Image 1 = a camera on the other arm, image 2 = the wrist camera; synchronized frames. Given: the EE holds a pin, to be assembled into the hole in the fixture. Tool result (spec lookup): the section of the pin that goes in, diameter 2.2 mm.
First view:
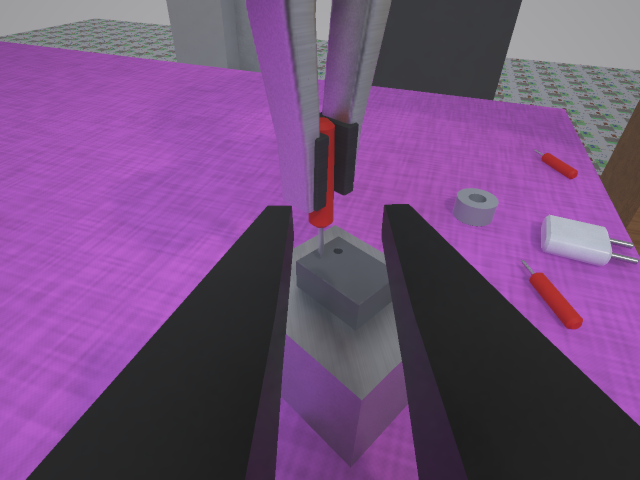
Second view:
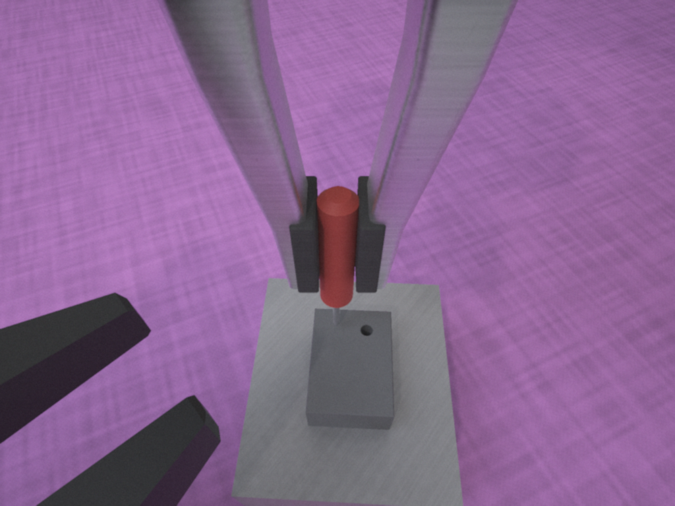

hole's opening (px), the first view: (338, 250)
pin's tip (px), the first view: (321, 258)
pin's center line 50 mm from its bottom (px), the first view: (320, 145)
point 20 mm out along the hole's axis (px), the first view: (340, 212)
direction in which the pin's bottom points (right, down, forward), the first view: [0.01, 0.82, 0.57]
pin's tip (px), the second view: (336, 326)
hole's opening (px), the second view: (366, 330)
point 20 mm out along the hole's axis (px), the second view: (370, 299)
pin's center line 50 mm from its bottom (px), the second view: (337, 221)
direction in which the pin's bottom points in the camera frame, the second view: [-0.01, 0.64, 0.77]
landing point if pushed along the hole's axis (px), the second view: (336, 328)
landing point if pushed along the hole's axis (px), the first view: (321, 260)
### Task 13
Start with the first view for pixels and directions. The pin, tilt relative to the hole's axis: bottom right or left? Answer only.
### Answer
right
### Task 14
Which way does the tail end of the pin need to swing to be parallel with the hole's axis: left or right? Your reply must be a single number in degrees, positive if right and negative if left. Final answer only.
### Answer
+2
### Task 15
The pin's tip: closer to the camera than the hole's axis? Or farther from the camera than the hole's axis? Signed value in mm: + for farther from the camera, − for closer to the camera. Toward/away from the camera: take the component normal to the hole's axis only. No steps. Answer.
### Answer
-7.5
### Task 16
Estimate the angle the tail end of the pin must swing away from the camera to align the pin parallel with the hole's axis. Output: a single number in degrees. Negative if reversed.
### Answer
-3
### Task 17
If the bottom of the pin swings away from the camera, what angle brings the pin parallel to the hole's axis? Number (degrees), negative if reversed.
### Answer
+3
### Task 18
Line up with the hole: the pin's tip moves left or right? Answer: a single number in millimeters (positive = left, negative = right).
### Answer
-7.1
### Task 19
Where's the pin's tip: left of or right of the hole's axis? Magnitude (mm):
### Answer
left, 7.1 mm
